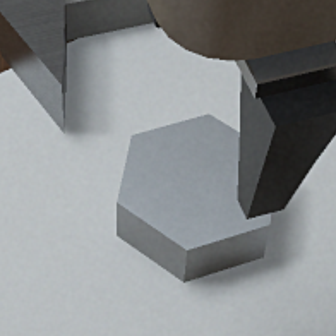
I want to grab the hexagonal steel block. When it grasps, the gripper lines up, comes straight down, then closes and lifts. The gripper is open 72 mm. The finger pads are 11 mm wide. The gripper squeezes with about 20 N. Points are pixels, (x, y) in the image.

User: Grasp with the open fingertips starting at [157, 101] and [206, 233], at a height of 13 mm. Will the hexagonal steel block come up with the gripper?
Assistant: No
